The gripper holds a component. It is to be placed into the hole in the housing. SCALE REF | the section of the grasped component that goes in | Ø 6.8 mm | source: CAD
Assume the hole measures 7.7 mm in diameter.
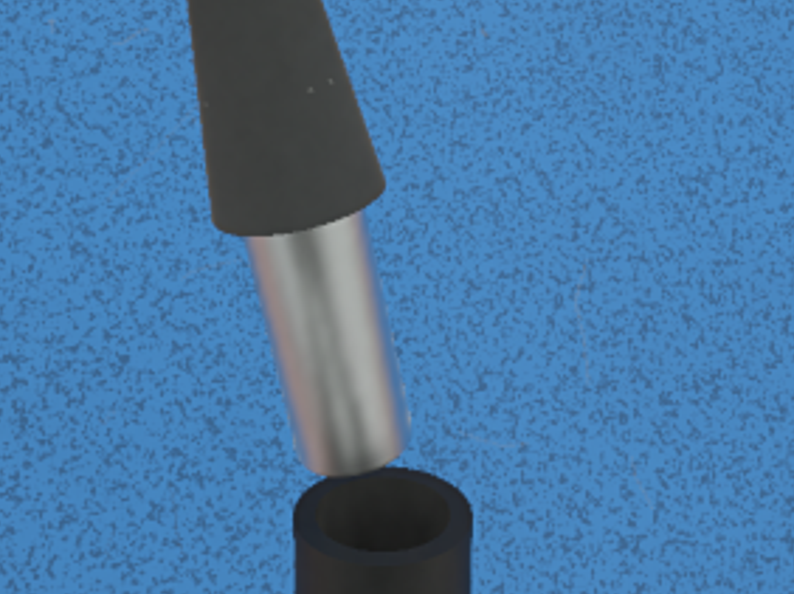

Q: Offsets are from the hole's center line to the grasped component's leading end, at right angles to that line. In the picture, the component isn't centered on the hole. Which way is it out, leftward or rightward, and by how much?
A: Leftward, 1.5 mm

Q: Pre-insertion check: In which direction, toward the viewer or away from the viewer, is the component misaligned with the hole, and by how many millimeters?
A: Away from the viewer, 1.4 mm

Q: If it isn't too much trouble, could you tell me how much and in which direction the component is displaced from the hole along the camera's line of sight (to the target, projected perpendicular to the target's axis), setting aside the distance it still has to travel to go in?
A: 1.4 mm away from the camera

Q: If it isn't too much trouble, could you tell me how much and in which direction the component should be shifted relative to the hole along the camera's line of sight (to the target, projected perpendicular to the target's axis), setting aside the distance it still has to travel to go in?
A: 1.4 mm toward the camera

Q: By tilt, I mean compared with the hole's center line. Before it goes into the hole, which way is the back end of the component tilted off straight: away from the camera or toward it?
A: The back end is tilted 2° toward the camera.

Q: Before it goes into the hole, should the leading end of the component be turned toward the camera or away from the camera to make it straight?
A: toward

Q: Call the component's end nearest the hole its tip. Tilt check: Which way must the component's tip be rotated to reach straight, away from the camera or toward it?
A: The tip must be rotated 2° toward the camera.

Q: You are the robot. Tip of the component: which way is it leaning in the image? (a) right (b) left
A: a
